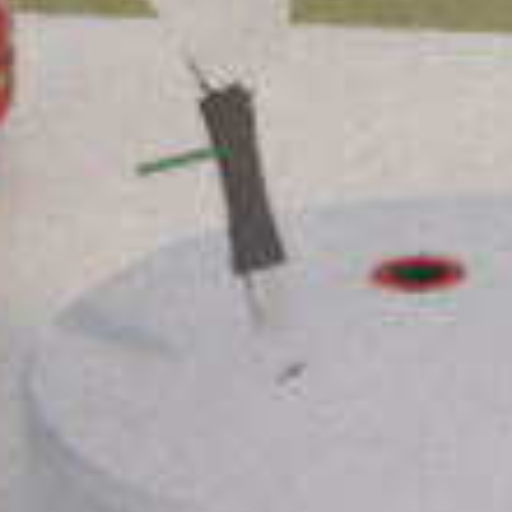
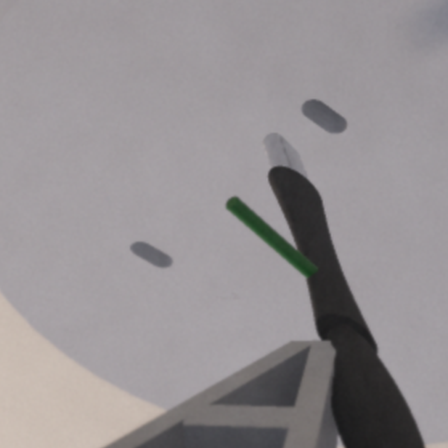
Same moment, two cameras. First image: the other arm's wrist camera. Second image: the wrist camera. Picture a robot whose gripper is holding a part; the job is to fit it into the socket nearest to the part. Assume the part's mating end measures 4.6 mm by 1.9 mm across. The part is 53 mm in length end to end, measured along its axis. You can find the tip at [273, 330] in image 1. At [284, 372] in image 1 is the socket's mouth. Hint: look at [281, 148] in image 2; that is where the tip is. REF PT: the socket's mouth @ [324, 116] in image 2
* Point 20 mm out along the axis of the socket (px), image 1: [272, 188]
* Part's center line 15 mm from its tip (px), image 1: [242, 182]
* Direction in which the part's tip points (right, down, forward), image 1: [0.20, 0.97, 0.13]
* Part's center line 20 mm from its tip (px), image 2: [334, 302]
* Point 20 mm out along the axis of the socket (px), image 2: [309, 274]
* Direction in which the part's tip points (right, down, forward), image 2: [-0.29, -0.58, 0.76]
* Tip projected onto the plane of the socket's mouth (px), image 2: [287, 104]
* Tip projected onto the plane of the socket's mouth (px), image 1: [277, 389]

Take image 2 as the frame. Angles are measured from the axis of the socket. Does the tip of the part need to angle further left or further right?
Further right

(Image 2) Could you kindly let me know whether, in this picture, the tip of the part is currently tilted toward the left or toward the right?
The tip is tilted toward the left.

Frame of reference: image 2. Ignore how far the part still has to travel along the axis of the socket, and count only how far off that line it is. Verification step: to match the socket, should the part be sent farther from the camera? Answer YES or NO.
YES

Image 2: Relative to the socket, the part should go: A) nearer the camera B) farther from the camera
B

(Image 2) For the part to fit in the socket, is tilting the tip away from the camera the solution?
No

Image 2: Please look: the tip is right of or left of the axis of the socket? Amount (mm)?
3.7 mm left

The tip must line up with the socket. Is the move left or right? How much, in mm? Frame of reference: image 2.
3.7 mm right

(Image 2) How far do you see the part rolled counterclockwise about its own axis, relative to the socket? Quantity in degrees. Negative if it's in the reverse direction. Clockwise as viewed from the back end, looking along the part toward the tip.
-13.8

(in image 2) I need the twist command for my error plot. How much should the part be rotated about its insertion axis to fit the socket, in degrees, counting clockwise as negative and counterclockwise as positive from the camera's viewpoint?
13.8°

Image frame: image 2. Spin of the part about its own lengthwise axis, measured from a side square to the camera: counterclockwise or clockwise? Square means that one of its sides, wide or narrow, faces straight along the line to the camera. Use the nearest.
Counterclockwise
